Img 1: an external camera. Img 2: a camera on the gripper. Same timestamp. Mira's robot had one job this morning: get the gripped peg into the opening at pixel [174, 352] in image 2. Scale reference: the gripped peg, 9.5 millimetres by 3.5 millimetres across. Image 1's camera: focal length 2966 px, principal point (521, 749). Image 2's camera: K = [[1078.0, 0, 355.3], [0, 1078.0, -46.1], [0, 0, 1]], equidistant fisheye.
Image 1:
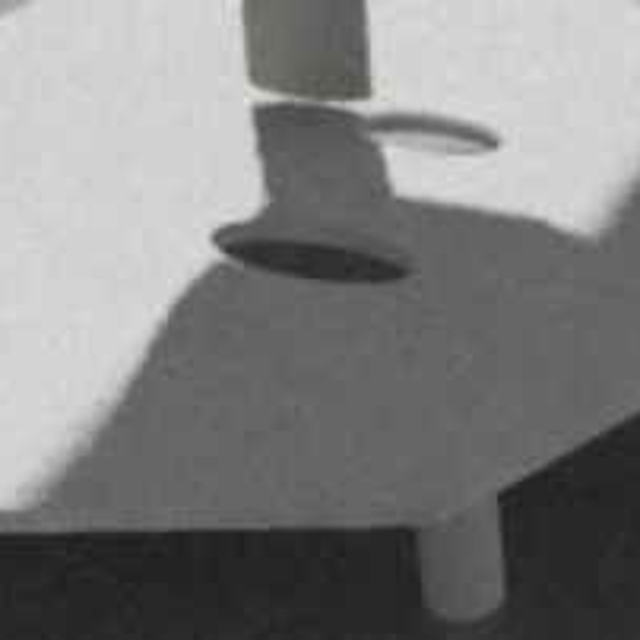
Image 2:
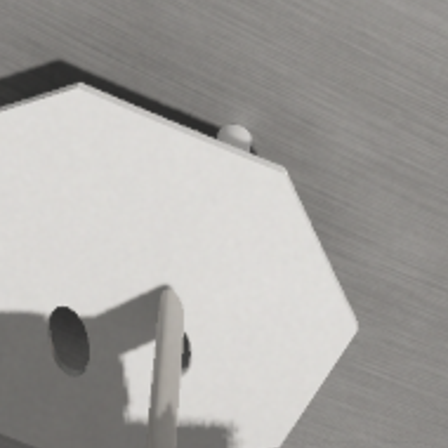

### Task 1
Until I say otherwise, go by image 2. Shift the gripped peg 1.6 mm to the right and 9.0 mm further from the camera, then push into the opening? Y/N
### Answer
No. Tilt the gripped peg's back end 5 degrees to the left, pivoting on its leading end. Turn it 3 degrees clockwise, as seen from its back end. Then make that move, and guide it straight in.
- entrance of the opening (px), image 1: (429, 132)
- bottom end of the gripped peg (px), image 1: (309, 88)
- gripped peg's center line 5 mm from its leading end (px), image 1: (304, 18)
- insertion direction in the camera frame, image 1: [0.06, 0.76, 0.65]
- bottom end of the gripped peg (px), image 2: (171, 313)
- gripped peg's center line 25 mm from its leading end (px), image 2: (161, 441)
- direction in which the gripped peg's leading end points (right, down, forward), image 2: [-0.08, -0.38, 0.92]
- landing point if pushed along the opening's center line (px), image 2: (173, 306)
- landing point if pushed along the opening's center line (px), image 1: (312, 109)
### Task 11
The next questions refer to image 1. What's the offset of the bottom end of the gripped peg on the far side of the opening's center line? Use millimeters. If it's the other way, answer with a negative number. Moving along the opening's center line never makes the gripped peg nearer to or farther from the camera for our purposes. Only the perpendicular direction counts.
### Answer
4.9
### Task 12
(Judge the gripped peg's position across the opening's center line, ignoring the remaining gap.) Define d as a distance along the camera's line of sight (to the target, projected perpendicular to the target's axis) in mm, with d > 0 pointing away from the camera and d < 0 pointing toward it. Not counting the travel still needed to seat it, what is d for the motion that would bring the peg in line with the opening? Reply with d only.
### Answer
-4.9
